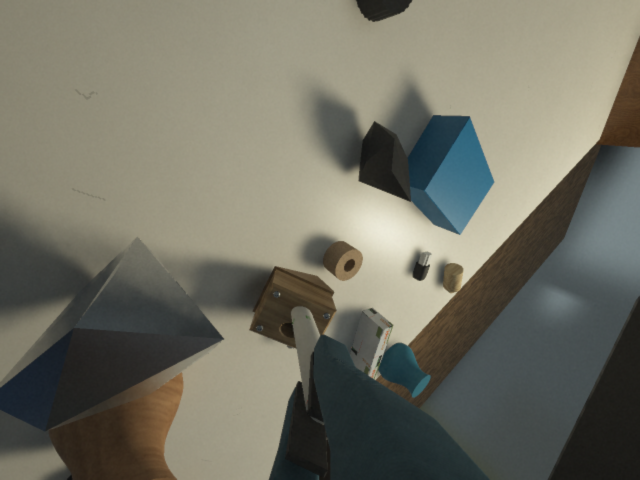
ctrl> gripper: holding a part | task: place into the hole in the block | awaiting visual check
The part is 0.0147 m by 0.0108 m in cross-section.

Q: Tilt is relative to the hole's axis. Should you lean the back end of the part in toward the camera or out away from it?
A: away
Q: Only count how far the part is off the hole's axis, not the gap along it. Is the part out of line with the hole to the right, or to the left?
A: right
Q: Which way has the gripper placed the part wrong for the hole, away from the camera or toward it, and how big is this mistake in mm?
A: Toward the camera, 13.1 mm.
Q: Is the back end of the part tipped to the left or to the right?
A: right
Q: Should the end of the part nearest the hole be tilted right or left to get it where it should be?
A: right
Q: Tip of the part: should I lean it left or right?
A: Right.
